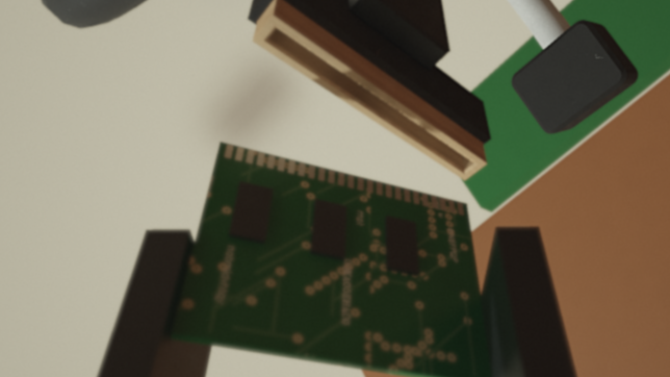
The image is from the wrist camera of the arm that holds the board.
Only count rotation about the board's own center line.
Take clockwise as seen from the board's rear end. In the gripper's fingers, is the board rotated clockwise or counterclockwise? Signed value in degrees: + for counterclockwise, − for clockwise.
-20
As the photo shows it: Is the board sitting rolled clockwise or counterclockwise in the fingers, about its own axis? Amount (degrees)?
clockwise, 20 degrees
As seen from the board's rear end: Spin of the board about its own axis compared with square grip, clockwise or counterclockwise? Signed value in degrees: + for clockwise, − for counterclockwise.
+20
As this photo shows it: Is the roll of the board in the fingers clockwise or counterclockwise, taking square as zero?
clockwise
